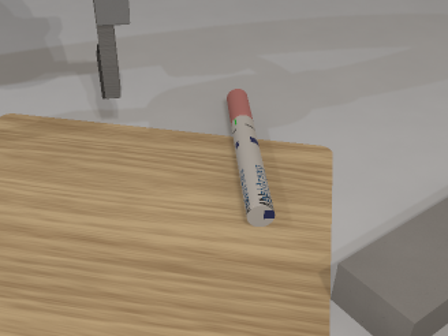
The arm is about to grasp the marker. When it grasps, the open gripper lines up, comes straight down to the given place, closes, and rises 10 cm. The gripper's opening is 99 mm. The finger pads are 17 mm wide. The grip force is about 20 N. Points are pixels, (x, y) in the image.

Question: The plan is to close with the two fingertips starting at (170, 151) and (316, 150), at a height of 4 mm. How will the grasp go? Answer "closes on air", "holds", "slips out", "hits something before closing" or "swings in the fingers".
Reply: holds
